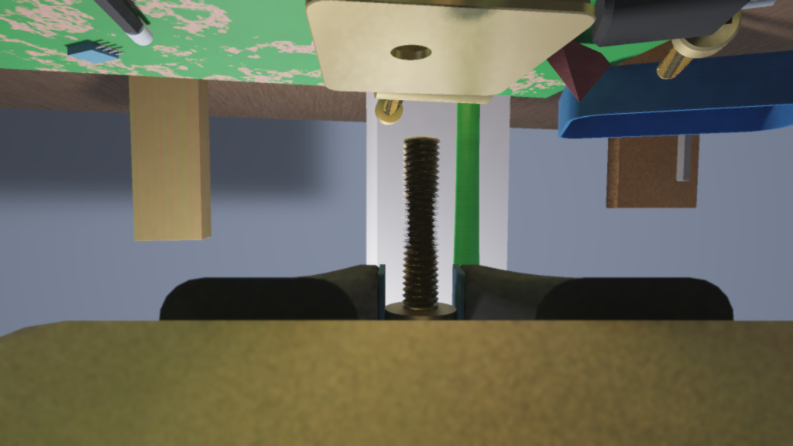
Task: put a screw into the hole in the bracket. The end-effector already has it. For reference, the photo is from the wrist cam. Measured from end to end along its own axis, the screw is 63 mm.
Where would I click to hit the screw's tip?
[421, 139]
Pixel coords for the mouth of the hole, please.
[411, 52]
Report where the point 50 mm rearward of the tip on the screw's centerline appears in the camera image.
[420, 297]
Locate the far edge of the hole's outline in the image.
[411, 60]
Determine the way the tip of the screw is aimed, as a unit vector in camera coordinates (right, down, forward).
[0.01, -1.00, 0.00]
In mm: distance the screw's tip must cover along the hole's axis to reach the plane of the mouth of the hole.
28.2 mm
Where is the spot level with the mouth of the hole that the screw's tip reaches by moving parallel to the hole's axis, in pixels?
[422, 49]
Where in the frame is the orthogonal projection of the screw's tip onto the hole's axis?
[410, 141]
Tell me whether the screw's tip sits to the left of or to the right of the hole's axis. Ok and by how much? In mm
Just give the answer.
Right, 3.5 mm
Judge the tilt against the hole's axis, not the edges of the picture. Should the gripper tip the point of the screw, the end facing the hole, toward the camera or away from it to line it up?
Toward the camera
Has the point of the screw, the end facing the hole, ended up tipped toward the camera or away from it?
Away from it
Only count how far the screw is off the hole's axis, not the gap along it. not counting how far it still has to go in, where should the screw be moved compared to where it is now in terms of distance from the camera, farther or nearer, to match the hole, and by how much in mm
farther, 2.9 mm
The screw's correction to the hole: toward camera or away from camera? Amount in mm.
Away from camera, 2.9 mm.
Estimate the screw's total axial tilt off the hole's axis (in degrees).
3°
